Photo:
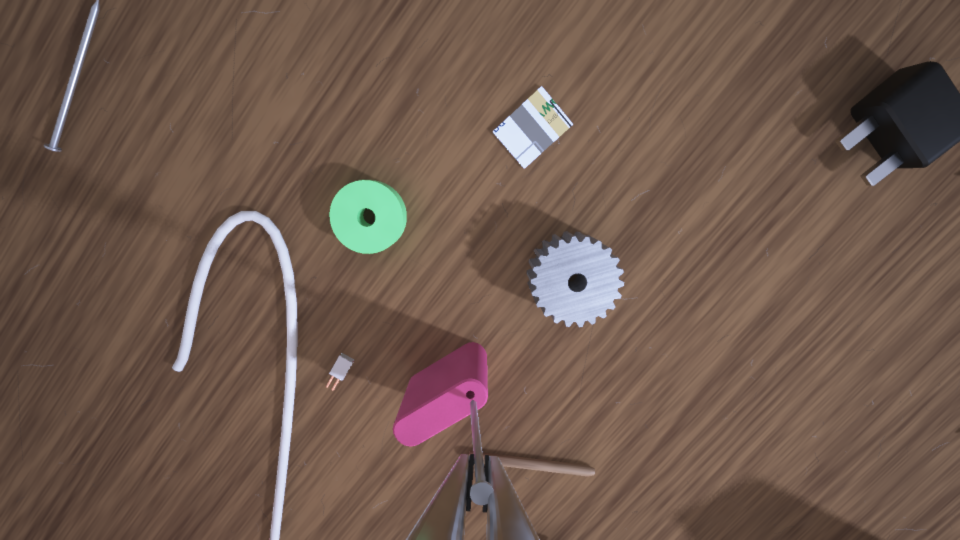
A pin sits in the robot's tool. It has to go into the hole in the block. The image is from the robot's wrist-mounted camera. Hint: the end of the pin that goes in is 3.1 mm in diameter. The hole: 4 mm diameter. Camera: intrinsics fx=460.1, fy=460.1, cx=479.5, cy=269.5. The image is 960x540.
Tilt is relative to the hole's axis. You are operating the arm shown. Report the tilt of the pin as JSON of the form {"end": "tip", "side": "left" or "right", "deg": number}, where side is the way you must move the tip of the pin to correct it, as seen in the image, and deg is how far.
{"end": "tip", "side": "right", "deg": 3}
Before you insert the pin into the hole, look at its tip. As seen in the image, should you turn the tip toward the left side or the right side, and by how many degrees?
The right side, 3 degrees
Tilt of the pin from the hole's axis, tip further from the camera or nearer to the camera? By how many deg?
7° further
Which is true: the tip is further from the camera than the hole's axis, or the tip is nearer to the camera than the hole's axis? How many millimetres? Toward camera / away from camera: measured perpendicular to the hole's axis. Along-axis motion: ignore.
2.4 mm further
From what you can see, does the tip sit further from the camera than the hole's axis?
Yes
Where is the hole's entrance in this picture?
[470, 394]
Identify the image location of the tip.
[472, 400]
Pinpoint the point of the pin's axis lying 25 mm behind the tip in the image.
[474, 422]
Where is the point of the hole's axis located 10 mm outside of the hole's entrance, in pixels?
[469, 405]
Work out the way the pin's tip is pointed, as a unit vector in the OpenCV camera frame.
[-0.05, -0.07, 1.00]
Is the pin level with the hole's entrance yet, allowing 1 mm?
Yes
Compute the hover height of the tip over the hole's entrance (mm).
0.2
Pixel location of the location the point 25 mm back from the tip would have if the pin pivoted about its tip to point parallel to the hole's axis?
[471, 430]
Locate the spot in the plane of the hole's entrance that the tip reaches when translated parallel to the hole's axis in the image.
[472, 399]
